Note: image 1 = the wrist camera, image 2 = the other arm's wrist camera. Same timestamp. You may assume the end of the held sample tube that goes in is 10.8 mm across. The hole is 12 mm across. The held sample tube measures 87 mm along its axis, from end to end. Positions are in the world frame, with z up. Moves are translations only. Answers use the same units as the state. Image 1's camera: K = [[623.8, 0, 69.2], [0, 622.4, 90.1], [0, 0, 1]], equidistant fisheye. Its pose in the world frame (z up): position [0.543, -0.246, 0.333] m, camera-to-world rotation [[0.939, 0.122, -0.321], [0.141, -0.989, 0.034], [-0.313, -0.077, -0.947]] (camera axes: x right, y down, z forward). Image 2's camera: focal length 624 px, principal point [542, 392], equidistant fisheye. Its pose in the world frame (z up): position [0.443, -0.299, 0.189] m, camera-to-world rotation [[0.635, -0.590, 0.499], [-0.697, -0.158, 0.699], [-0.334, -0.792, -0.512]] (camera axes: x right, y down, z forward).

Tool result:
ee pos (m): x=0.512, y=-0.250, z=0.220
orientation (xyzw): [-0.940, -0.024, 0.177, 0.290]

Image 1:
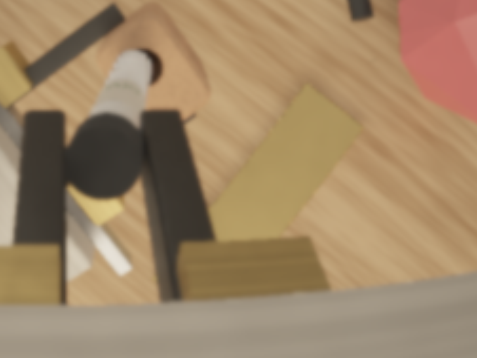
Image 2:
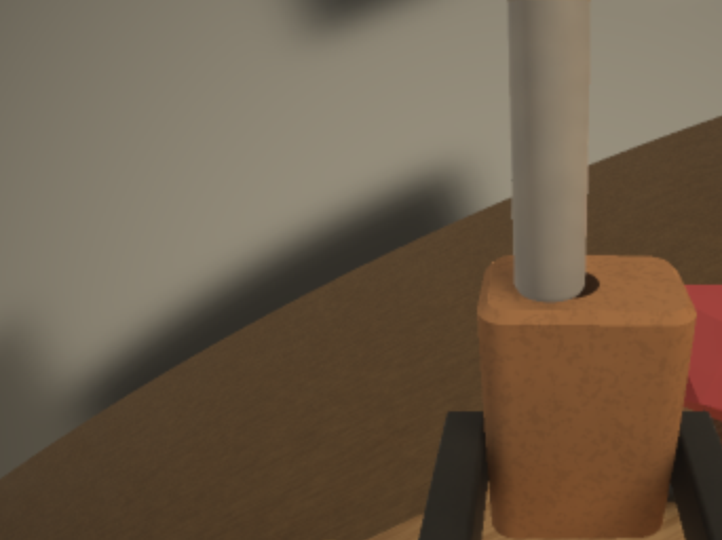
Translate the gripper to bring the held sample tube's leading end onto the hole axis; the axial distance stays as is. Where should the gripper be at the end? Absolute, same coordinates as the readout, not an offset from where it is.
x=0.515, y=-0.250, z=0.219
